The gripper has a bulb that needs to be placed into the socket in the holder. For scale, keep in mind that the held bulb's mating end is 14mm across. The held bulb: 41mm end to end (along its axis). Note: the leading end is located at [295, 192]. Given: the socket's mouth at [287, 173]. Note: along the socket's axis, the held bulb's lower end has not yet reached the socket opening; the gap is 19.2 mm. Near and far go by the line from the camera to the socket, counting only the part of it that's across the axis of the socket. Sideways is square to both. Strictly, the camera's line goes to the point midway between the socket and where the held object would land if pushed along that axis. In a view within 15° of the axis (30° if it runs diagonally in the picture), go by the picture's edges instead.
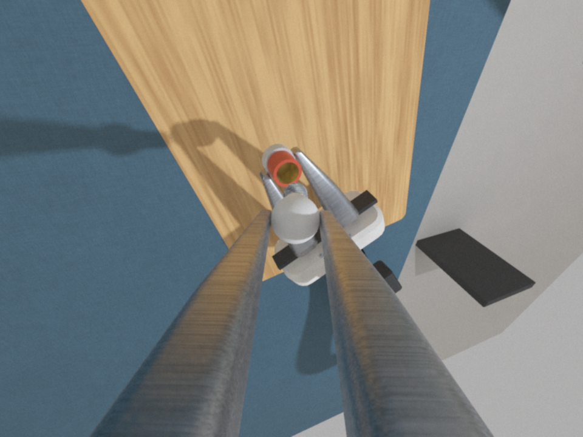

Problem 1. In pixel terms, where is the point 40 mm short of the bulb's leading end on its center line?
[295, 232]
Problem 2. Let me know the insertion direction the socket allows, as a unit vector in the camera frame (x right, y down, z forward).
[-0.34, -0.57, 0.75]
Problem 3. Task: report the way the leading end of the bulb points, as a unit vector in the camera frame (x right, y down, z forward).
[0.02, -0.53, 0.85]
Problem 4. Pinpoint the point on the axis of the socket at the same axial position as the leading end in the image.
[298, 187]
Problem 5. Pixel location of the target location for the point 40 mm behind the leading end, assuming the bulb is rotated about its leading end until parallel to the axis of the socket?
[325, 235]
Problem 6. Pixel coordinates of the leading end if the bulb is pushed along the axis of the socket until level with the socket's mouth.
[285, 178]
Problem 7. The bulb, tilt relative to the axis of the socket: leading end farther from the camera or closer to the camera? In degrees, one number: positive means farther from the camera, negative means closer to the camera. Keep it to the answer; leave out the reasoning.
16
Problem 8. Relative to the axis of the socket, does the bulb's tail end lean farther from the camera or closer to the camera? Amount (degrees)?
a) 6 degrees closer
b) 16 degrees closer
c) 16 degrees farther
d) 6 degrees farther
b
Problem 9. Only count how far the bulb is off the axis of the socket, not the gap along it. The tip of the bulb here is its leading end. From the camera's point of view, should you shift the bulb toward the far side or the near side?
The near side
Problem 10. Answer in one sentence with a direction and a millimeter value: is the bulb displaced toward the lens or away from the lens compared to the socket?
It is displaced 1.6 mm away from the lens.
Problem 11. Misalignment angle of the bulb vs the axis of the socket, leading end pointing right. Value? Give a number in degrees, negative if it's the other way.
15
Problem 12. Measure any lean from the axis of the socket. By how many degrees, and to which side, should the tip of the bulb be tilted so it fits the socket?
15° to the left
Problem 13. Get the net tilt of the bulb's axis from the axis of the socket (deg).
22 degrees
